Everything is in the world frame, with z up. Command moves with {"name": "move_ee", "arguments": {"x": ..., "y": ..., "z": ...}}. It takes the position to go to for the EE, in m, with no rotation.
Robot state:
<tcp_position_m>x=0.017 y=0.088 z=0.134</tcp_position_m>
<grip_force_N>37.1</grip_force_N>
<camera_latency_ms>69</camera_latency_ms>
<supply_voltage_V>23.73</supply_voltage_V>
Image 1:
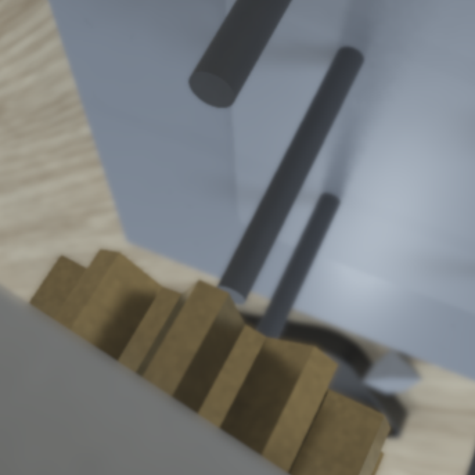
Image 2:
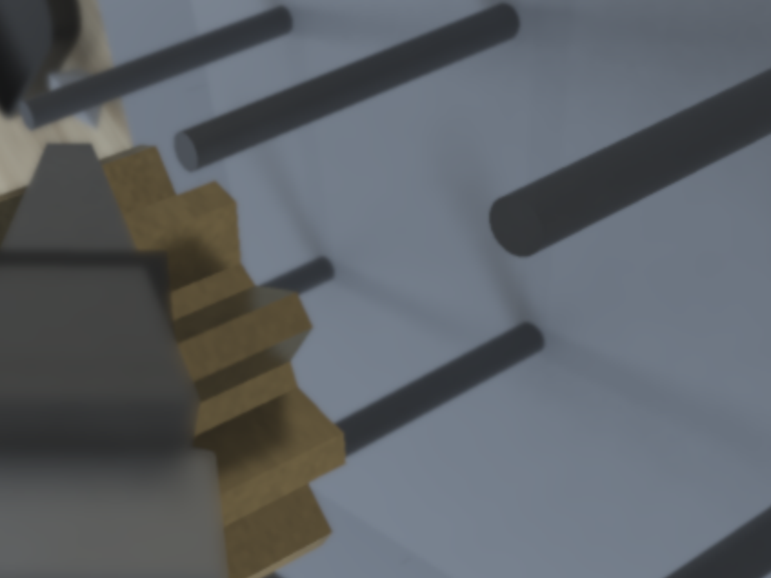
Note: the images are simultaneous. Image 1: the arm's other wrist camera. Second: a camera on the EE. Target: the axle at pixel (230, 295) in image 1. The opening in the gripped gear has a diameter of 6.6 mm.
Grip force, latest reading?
37.1 N
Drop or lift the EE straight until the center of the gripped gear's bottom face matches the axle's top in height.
{"name": "move_ee", "arguments": {"x": 0.017, "y": 0.088, "z": 0.109}}
